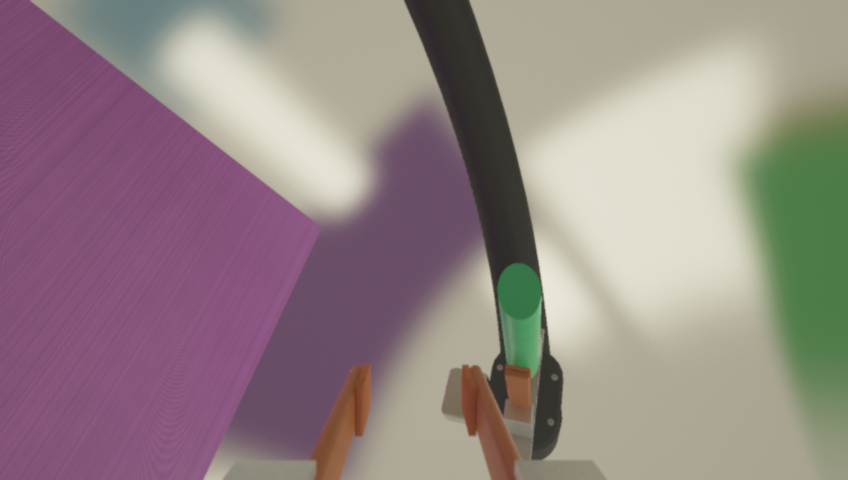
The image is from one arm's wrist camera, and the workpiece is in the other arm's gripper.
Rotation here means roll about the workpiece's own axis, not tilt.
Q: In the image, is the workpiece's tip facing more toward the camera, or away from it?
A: Toward
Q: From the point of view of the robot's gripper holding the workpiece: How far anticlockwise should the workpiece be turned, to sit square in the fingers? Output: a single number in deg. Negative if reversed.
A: 10
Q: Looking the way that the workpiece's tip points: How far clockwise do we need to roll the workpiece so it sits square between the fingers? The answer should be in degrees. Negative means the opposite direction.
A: -10
